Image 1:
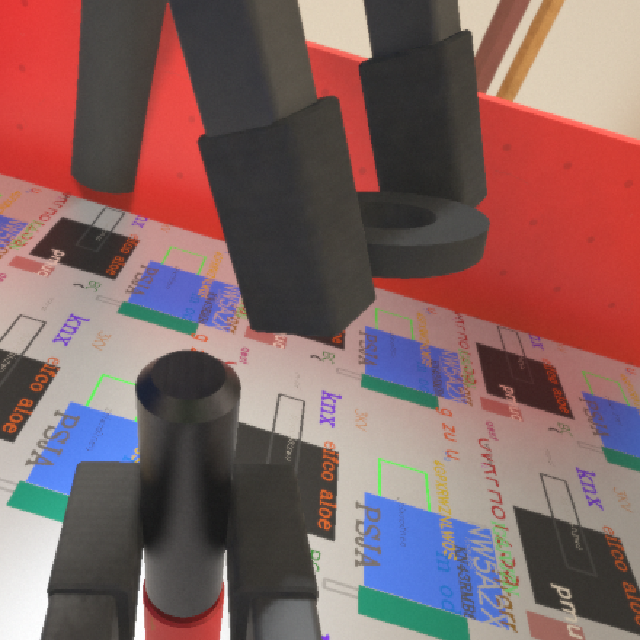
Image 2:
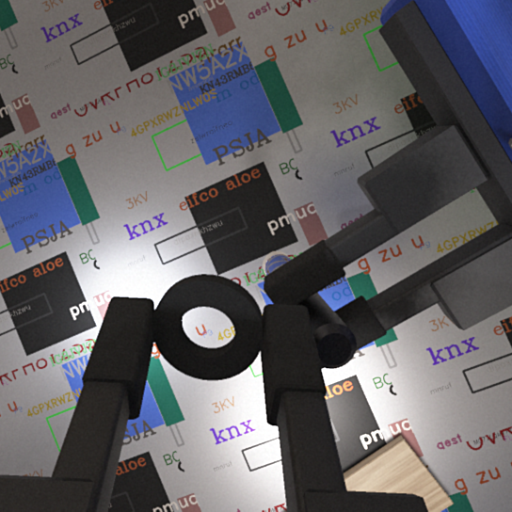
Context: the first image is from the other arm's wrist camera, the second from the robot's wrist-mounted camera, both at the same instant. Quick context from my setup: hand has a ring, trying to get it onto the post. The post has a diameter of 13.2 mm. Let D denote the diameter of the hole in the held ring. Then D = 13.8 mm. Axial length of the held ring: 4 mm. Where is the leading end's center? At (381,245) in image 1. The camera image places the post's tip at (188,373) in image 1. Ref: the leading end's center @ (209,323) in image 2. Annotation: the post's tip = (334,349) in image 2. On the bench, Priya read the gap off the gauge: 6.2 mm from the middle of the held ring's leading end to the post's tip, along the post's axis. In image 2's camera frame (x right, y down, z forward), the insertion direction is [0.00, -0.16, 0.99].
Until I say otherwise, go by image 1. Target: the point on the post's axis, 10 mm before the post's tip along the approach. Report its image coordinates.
(190,307)

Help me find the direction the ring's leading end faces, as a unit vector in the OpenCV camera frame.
[0.01, 0.87, 0.50]

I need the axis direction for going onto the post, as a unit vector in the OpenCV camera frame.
[-0.04, 0.74, 0.67]

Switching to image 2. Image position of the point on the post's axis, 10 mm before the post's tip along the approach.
(345,366)

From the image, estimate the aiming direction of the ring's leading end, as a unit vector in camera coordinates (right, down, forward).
[0.15, -0.32, 0.94]

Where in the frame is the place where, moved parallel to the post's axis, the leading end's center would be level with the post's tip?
(209,315)

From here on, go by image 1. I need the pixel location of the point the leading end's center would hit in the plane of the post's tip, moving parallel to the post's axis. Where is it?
(372,282)

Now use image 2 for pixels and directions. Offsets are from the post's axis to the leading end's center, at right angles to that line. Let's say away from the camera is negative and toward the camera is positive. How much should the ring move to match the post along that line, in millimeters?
-20.0 mm

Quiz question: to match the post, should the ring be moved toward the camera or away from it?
Away from it

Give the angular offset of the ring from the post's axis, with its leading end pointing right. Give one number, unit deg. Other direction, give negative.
11

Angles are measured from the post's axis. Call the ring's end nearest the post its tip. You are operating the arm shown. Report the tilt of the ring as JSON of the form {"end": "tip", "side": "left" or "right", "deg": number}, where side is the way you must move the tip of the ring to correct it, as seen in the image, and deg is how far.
{"end": "tip", "side": "left", "deg": 11}

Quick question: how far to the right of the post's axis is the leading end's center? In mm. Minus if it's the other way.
-28.1

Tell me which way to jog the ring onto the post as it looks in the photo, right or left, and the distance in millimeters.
Right, 28.1 millimeters

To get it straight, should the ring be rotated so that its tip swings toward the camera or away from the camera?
Away from the camera

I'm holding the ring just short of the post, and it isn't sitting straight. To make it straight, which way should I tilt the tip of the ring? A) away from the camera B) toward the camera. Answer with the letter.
A

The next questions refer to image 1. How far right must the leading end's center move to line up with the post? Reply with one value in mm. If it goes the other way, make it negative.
-22.5

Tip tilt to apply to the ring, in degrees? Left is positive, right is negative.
+5°

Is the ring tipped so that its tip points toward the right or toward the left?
Its tip points toward the right.

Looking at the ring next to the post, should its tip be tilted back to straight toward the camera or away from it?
Its tip should be tilted back away from the camera.

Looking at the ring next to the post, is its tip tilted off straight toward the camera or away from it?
Its tip is tilted off toward the camera.
